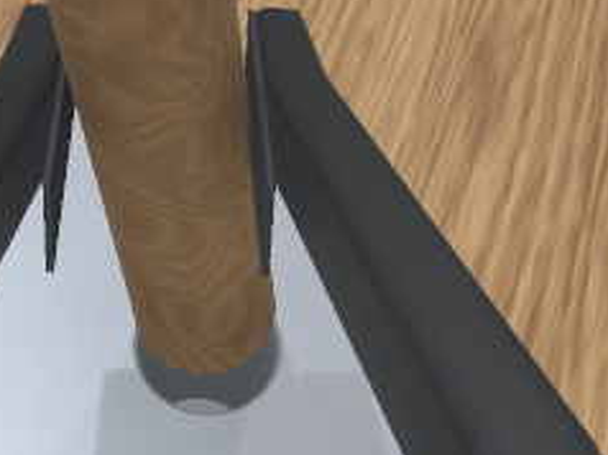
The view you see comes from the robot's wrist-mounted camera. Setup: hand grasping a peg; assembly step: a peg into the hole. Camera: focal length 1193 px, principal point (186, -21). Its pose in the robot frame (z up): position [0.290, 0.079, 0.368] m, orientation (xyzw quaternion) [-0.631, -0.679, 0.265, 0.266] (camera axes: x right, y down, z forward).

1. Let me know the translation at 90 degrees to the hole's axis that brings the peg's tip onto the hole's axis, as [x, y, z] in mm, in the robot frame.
[1.1, 0.6, 0.0]

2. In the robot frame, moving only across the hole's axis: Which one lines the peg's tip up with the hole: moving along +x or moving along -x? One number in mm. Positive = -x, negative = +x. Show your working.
Move right ≈ 0.6 mm, along [0.02, 1.00, 0.00]
Move to the far side ≈ -1.1 mm, along [-1.00, 0.02, 0.00]
x: 0.6 × 0.02 + -1.1 × -1.0 = 1.1 mm
Answer: -1.1

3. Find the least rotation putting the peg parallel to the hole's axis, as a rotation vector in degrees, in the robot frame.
[-9, 3, 0]

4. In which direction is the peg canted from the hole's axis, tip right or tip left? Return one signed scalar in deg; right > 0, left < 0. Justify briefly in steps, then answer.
Tip at (206, 314)
50 mm back along its center line: (165, 111)
If it were straight, that would be at (221, 128)
The difference has a component of 57.3 px left
At about 7.48 px/mm, that's 57.3 / 7.48 = 7.7 mm
Its upper end leans asin(7.7 / 50) = 9° that way, so its tip points right
Answer: 9

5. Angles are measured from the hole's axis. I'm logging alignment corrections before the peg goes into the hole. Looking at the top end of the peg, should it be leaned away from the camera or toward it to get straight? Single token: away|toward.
toward

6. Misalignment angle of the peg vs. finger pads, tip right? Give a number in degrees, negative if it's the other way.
9

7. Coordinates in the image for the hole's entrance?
(207, 343)

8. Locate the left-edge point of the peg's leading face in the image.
(146, 313)

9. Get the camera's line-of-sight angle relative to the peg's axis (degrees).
32 deg

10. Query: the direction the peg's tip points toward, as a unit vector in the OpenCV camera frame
[0.12, 0.73, 0.67]

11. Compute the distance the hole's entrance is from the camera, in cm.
20.8 cm

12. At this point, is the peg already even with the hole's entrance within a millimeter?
no

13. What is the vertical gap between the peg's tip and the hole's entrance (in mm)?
7.6 mm

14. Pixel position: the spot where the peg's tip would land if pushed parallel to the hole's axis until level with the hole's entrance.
(204, 336)

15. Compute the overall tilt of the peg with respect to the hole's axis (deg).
9 deg
